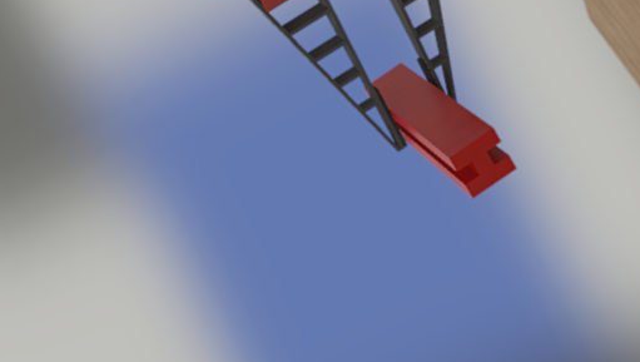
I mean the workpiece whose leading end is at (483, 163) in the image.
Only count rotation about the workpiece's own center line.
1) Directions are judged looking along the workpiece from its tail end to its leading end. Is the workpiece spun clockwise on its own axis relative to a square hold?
Yes

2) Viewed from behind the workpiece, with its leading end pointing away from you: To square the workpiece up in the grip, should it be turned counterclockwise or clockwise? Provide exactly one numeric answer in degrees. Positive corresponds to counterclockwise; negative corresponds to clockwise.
3

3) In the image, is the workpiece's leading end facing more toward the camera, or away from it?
Toward

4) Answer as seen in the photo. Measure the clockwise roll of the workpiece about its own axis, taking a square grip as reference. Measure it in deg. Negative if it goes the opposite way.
-3
